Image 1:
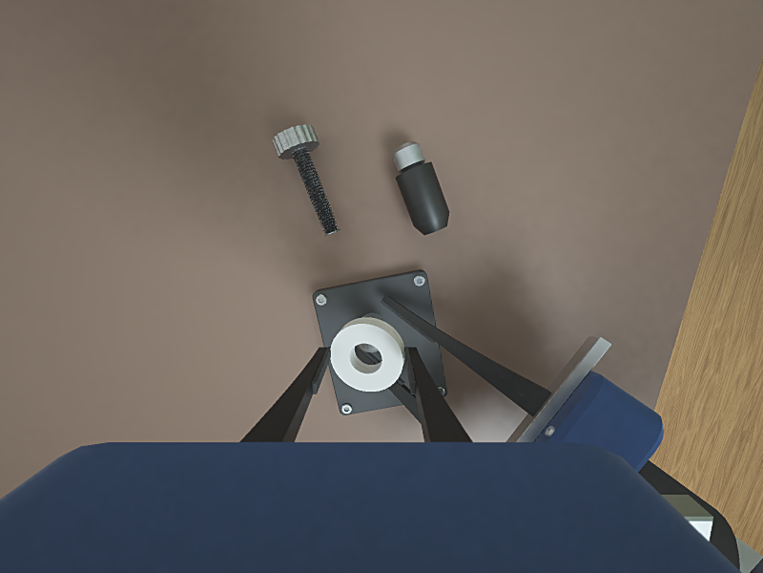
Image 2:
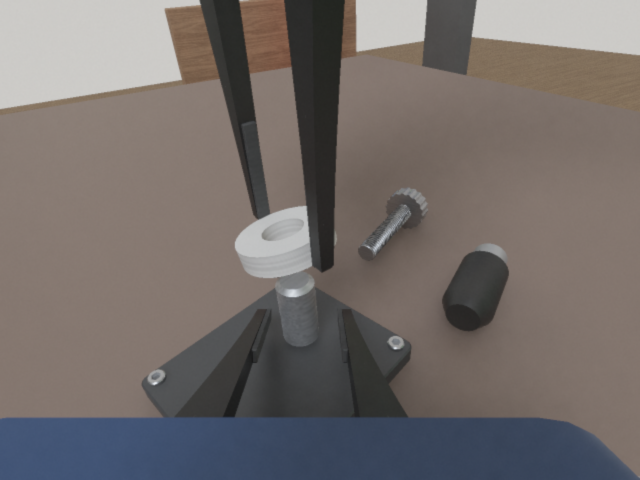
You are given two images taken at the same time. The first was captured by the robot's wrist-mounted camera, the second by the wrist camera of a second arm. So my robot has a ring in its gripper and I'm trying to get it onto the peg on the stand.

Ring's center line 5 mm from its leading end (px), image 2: [285, 237]
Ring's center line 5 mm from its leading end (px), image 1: [367, 355]
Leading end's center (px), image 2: [289, 249]
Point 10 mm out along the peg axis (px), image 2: [291, 258]
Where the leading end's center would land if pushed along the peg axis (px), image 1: [370, 340]
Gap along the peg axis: 14.2 mm
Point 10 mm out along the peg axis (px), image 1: [370, 347]
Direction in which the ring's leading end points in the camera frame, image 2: [0.26, 0.85, 0.46]
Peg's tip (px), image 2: [294, 279]
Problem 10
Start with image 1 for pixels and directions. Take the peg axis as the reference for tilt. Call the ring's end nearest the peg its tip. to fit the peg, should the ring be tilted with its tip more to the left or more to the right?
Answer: left
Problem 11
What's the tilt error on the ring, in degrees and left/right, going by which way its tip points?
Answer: 11° right
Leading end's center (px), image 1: [369, 350]
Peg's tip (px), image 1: [370, 340]
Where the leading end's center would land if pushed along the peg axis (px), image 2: [293, 279]
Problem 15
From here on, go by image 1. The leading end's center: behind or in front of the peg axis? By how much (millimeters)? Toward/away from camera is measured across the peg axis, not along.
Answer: Behind, 0.2 mm
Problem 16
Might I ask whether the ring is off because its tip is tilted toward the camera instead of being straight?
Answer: Yes
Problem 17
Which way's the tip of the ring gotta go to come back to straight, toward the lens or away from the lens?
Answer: Away
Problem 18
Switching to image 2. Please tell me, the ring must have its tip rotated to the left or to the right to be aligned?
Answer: To the left.
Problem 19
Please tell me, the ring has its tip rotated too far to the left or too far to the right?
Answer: Too far to the right.
